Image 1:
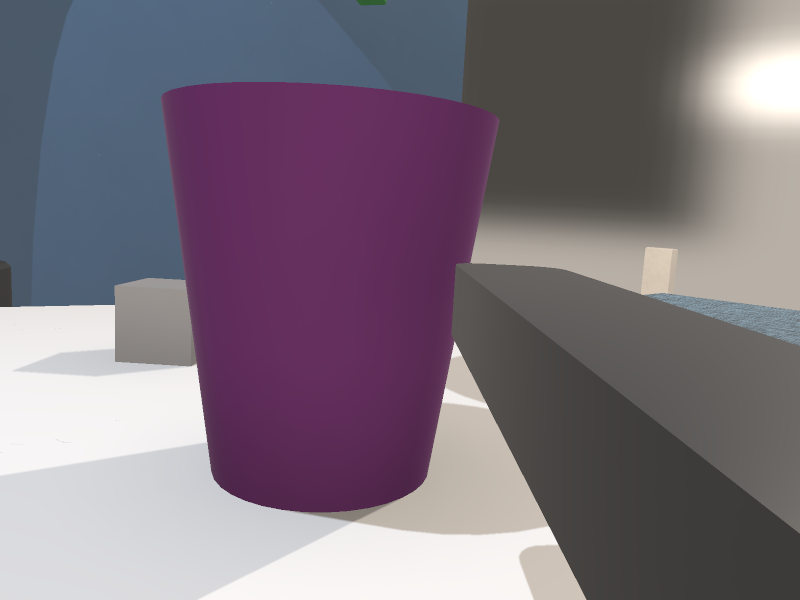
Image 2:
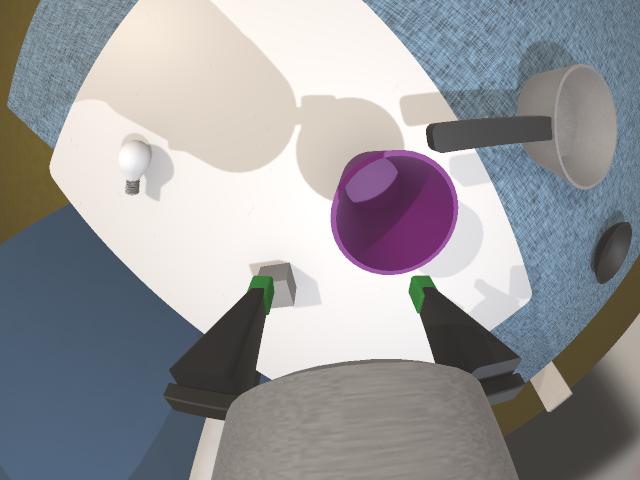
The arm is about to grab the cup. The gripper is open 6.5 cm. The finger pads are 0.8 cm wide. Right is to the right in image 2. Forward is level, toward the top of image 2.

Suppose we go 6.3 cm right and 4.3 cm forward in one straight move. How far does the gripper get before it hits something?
All the way
